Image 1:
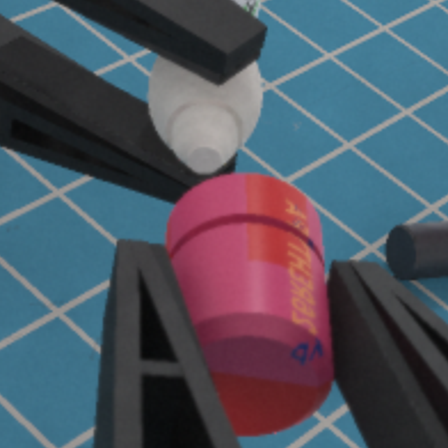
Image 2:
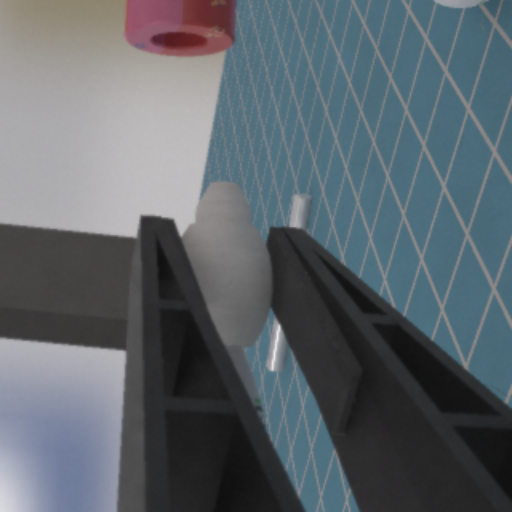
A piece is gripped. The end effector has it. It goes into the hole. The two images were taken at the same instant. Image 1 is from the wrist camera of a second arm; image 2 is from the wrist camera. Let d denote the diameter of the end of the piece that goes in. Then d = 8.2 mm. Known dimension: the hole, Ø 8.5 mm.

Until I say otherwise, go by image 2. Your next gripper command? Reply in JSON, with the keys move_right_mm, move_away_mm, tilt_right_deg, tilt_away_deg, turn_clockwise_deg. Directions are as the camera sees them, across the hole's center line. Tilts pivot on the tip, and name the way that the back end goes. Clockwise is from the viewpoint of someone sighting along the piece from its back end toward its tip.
{"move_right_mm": -7.7, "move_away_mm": 1.2, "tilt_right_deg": 0, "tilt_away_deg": 0, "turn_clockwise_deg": 0}
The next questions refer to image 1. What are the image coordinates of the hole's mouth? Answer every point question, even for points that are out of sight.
(243, 232)
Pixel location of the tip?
(204, 160)
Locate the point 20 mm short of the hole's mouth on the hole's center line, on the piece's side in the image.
(240, 127)
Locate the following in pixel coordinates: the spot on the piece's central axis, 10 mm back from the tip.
(204, 114)
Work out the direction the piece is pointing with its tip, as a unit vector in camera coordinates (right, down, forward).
[-0.08, 0.62, -0.78]
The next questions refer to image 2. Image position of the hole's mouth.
(179, 41)
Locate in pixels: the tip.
(224, 184)
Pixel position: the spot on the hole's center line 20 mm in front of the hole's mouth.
(173, 169)
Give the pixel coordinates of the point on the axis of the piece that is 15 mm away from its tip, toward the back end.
(220, 285)
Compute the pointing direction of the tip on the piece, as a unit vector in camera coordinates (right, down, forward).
[0.06, -0.98, 0.16]
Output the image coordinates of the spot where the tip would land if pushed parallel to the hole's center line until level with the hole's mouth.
(230, 40)
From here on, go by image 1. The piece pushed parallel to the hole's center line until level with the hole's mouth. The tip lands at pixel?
(204, 277)
